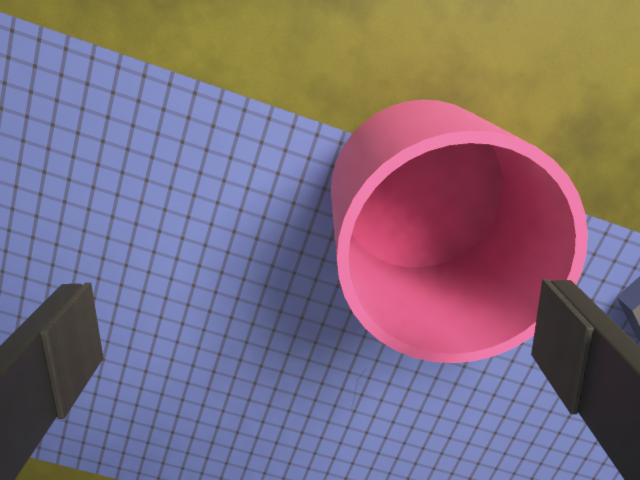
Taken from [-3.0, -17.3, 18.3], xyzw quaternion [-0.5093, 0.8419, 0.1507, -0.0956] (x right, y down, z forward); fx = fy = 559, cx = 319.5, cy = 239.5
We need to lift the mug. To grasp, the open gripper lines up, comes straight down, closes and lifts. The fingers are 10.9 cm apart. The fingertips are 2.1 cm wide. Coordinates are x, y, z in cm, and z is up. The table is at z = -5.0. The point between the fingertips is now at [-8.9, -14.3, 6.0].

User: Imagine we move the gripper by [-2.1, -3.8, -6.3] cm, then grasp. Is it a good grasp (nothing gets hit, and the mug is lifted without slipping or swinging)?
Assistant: Yes

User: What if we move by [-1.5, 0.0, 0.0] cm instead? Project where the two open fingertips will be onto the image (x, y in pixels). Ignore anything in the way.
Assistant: [132, 366] and [555, 363]
